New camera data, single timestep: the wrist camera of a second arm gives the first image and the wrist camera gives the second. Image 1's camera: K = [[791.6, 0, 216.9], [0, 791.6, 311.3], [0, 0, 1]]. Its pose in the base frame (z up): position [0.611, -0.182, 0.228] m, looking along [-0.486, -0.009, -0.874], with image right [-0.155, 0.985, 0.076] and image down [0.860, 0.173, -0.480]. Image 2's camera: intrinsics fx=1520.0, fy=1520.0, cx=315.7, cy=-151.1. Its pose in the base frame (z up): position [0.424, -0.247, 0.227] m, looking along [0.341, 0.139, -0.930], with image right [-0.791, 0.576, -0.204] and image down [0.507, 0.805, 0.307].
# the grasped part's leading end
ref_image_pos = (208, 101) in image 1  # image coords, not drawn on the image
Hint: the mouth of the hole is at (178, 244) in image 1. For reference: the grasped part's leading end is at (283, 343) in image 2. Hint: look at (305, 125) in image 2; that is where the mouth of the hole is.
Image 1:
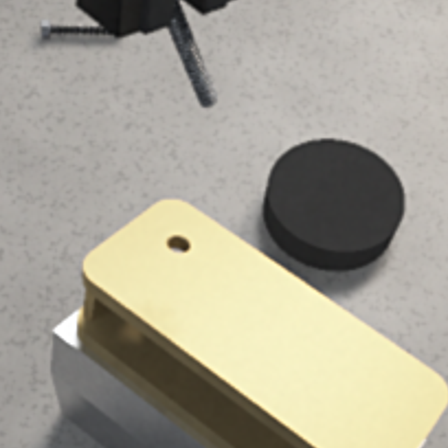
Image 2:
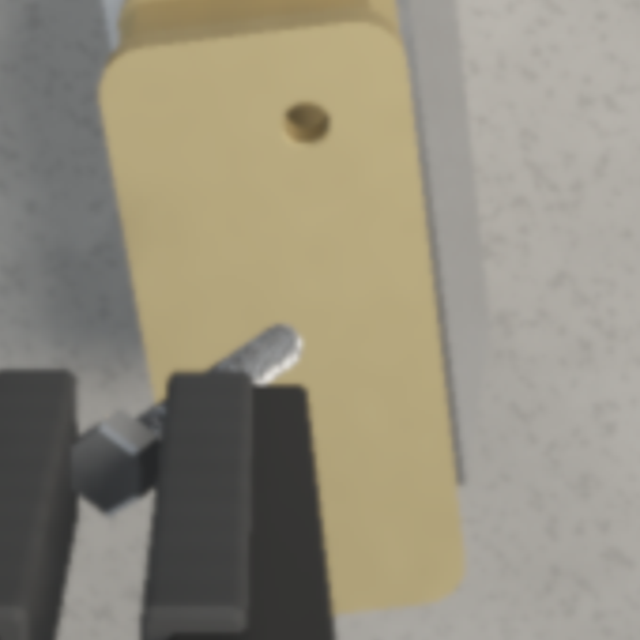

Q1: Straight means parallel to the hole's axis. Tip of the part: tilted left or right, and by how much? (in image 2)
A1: Right by 25.2°

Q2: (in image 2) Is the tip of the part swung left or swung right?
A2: It's swung right.

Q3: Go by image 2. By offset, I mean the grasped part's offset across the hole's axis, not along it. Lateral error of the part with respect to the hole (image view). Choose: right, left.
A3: Left

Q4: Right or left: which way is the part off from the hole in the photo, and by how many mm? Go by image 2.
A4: Left, 2.6 mm

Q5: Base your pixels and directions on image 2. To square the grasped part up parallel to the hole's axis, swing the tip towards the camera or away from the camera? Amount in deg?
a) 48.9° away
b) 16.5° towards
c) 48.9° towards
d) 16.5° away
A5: b

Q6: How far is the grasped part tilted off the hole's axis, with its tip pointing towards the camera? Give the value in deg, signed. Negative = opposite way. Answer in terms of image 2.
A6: -16.5
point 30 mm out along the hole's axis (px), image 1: (203, 148)
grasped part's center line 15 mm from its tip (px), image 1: (184, 42)
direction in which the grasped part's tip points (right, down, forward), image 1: [0.28, 0.49, 0.82]
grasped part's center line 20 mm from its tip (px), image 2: (178, 418)
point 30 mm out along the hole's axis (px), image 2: (309, 260)
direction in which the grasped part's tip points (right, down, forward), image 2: [0.41, -0.01, 0.91]
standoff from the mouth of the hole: 43.7 mm
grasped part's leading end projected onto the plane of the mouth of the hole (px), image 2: (284, 127)
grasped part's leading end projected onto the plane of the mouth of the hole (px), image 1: (172, 249)
